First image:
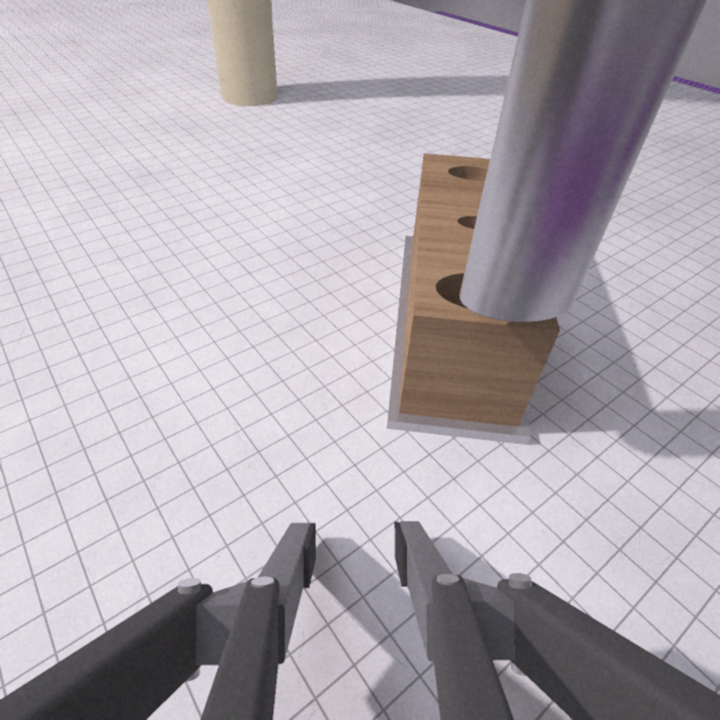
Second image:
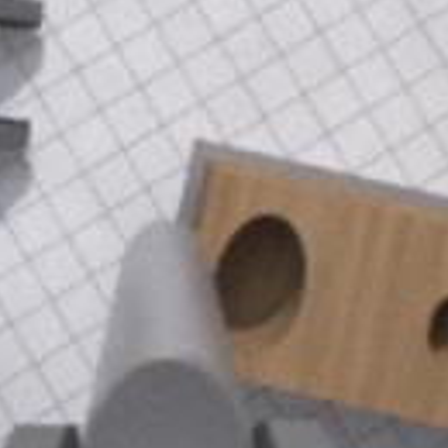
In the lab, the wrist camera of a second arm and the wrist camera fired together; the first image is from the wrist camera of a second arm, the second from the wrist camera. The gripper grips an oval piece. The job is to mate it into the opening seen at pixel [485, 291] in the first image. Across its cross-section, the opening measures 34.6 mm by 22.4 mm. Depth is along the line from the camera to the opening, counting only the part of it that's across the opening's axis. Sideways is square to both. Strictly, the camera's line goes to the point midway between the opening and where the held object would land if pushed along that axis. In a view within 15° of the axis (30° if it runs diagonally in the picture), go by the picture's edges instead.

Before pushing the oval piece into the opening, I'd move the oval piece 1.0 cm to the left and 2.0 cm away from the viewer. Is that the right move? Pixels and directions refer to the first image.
Not yet. Twist the oval piece 14° clockwise, as seen from its rear end. Then make that move, and guide it straight in.
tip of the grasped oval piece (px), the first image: (516, 298)
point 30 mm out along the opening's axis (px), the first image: (506, 212)
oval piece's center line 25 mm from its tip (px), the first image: (541, 222)
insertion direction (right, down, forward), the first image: [-0.04, 0.70, 0.71]
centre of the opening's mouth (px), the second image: (259, 284)
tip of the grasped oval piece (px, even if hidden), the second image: (165, 293)
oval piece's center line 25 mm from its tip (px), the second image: (165, 314)
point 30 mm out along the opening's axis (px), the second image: (270, 307)
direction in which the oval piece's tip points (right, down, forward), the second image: [-0.01, 0.05, 1.00]
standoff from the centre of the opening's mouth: 1.5 cm
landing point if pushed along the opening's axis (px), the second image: (165, 282)
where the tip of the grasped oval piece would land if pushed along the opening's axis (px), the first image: (504, 335)
